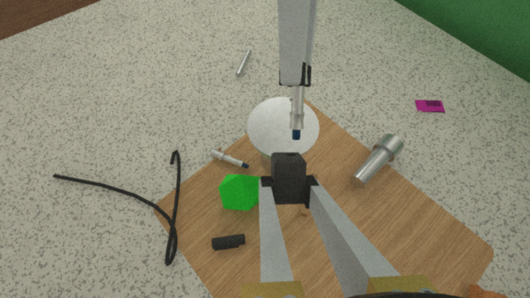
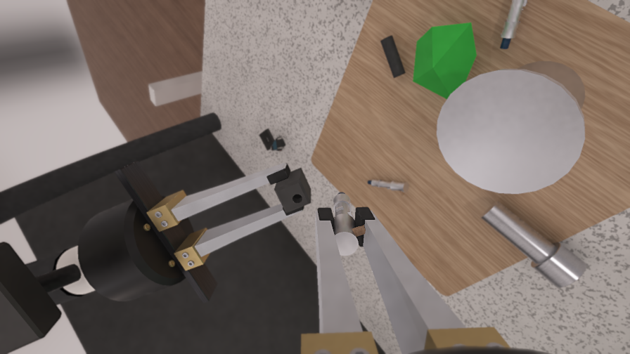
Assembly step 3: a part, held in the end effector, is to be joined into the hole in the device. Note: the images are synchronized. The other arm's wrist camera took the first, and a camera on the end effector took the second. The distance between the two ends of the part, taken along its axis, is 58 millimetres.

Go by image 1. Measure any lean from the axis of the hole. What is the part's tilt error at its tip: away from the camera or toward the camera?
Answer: The tip is off by 4° away from the camera.

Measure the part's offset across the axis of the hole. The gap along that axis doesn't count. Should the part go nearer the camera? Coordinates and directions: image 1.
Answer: Yes

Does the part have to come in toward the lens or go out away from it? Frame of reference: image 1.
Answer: in

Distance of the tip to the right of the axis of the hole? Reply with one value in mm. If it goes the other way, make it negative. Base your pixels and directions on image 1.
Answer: 3.1

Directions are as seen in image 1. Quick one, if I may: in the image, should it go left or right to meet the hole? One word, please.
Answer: left
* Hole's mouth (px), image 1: [290, 154]
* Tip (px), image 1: [296, 139]
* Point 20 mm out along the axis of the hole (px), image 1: [292, 122]
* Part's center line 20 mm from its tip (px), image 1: [297, 111]
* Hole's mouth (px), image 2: [297, 198]
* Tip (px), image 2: [341, 196]
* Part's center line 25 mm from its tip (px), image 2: [342, 212]
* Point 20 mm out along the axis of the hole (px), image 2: [295, 211]
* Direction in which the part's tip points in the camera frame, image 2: [0.06, -0.33, 0.94]
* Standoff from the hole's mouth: 3.5 mm
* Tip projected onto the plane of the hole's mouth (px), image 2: [341, 194]
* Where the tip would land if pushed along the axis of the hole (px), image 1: [295, 143]

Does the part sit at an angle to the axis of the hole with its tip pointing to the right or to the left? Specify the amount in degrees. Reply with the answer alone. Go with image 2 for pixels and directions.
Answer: 4 degrees right
